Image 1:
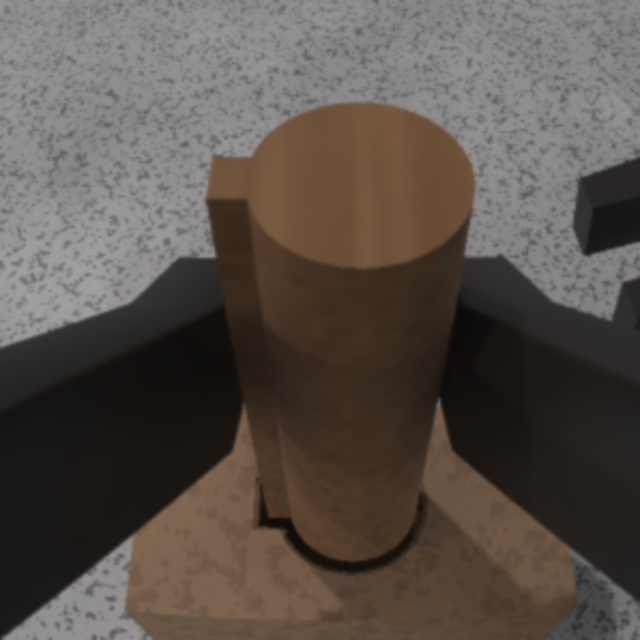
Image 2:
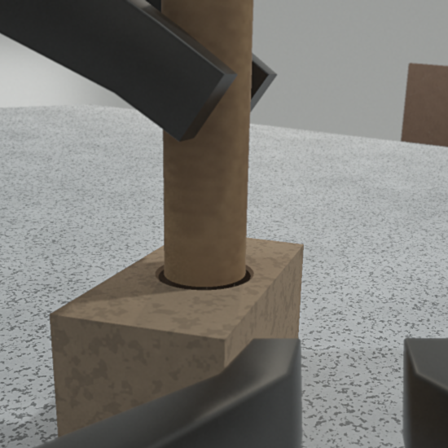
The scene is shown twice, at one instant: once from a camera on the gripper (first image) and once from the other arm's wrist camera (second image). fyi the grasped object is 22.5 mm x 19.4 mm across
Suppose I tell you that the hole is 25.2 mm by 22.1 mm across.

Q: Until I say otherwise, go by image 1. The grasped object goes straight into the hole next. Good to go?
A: Yes. It's lined up and straight, so slide it straight in.

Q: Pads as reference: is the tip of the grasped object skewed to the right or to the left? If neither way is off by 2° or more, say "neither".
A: neither
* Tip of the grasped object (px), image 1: (352, 502)
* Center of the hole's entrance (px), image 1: (351, 503)
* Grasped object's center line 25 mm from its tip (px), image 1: (354, 431)
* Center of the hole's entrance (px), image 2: (205, 272)
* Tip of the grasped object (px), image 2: (205, 272)
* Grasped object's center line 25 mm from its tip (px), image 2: (206, 171)
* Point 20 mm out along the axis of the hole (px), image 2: (206, 193)
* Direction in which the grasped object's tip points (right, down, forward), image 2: [-0.08, 0.96, 0.28]
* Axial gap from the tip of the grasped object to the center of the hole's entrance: 0.2 mm
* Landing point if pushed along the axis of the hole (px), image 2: (205, 273)
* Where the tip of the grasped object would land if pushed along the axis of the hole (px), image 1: (352, 503)
